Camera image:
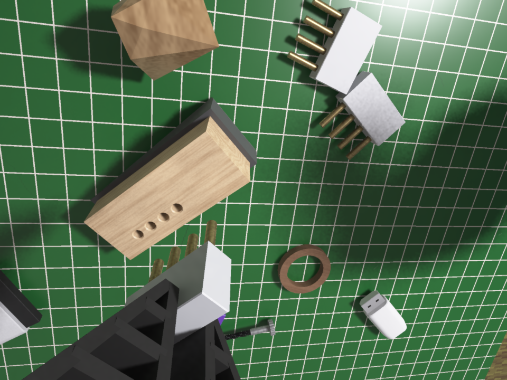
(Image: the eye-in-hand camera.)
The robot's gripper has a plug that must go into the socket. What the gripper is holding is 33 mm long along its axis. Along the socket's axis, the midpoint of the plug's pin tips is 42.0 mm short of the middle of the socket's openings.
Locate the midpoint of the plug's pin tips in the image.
(184, 243)

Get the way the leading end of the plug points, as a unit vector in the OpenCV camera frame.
[-0.02, -0.54, 0.84]

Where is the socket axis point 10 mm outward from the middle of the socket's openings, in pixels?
(151, 235)

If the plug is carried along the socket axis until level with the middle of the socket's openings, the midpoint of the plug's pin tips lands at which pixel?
(199, 178)

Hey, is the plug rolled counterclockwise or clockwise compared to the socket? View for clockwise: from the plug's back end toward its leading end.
counterclockwise

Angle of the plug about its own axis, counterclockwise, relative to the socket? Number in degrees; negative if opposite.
4

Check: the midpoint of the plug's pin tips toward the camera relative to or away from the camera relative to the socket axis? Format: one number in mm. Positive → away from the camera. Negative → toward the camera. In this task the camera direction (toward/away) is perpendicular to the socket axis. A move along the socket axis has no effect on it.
-28

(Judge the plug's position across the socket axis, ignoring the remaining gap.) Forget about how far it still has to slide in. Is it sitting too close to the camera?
Yes

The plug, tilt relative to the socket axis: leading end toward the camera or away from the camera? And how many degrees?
toward, 1°

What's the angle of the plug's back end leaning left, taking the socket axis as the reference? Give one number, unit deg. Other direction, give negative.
-1

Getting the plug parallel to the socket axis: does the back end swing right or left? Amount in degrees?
left, 1°

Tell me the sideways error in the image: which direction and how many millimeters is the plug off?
Right, 12 mm

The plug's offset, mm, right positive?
12 mm
